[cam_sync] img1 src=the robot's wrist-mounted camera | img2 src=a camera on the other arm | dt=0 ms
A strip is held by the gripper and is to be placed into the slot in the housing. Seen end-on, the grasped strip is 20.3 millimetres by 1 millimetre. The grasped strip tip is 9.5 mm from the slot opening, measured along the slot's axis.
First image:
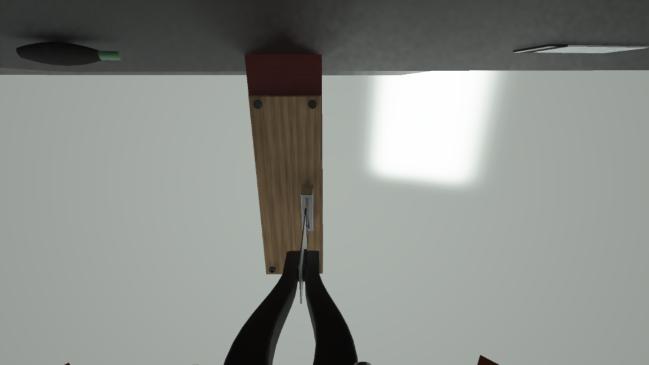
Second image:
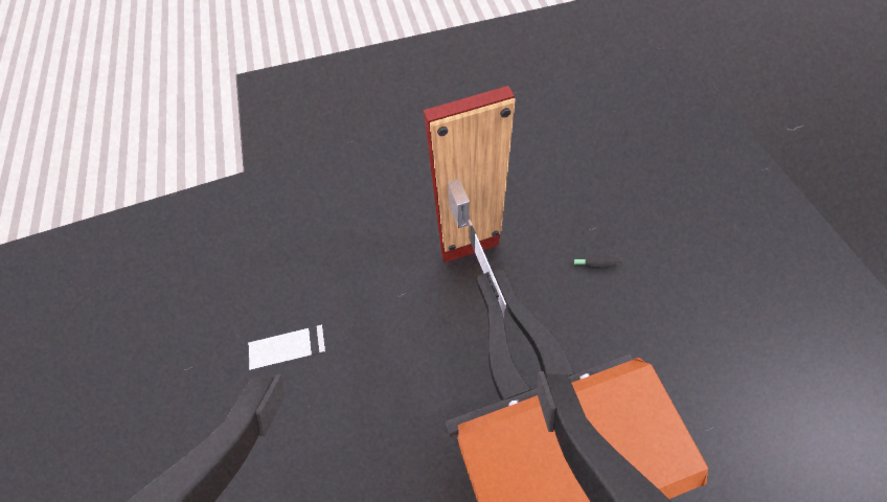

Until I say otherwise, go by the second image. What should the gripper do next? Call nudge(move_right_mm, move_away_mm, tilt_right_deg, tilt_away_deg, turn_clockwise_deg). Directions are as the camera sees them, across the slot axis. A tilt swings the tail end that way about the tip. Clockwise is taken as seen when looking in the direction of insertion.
nudge(0.1, 0.0, 0, 0, 0)
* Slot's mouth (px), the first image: (307, 213)
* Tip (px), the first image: (306, 220)
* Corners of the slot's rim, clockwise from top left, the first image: (304, 197), (308, 197), (309, 227), (305, 227)
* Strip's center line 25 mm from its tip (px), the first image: (304, 244)
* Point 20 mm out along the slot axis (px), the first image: (305, 229)
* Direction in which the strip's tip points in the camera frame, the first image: [-0.02, -0.35, 0.94]
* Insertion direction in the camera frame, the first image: [-0.02, -0.35, 0.94]
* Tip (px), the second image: (469, 228)
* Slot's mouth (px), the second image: (463, 215)
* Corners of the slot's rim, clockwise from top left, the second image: (461, 206), (465, 205), (465, 224), (462, 225)
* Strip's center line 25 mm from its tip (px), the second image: (484, 265)
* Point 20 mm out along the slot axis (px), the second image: (475, 243)
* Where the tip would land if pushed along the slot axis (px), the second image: (463, 215)
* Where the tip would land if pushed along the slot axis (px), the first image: (307, 213)
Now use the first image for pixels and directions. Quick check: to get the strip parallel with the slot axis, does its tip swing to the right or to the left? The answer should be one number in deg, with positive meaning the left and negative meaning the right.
0
